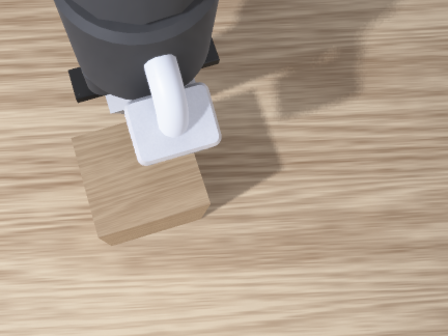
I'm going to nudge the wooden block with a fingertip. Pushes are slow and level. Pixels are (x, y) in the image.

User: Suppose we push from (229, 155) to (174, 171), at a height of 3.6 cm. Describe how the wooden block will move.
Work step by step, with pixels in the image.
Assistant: In the image, it goes mostly left.
The center of mass is at (142, 182).
The push's line passes through the center of mass.
Pushing left, through the center of mass, slides it with almost no turn.
Answer: It slides along with almost no turn.
